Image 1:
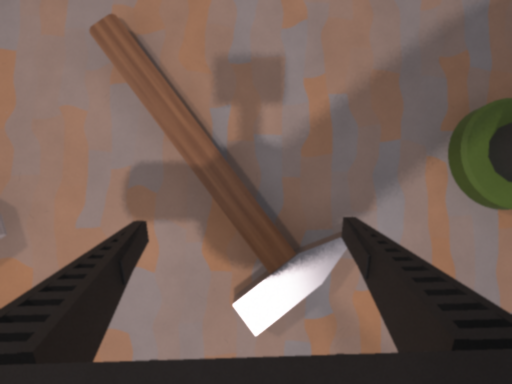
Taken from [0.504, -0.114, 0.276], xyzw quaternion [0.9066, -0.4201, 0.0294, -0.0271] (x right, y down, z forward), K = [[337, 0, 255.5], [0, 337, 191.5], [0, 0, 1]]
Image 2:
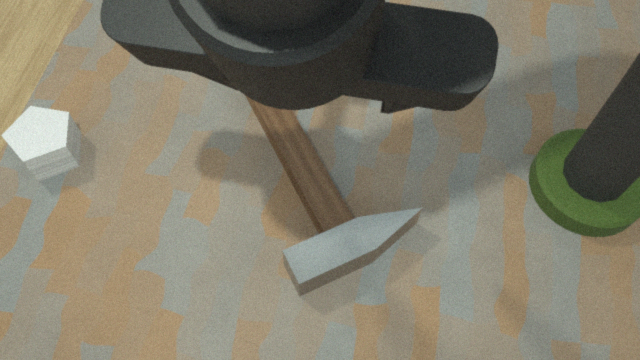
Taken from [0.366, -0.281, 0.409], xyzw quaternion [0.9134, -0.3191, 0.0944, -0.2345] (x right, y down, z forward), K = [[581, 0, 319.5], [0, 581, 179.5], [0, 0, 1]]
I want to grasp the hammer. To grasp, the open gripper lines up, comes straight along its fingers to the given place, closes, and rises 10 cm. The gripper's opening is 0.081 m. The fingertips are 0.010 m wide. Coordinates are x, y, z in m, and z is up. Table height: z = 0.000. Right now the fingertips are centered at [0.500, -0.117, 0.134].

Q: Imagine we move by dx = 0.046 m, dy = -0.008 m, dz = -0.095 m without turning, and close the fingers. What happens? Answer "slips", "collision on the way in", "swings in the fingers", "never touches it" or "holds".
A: never touches it

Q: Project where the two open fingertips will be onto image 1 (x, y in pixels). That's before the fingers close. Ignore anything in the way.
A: [239, 183] and [353, 181]

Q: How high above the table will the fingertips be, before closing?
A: 0.039 m

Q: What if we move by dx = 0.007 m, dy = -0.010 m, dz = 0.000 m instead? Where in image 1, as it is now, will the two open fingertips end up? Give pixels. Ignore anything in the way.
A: [176, 233] and [370, 229]

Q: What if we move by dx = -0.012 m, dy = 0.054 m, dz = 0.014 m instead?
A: [7, 163] and [224, 160]

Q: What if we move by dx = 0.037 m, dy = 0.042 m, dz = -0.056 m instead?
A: [163, 133] and [299, 131]

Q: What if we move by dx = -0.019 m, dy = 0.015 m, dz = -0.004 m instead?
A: [94, 241] and [285, 237]
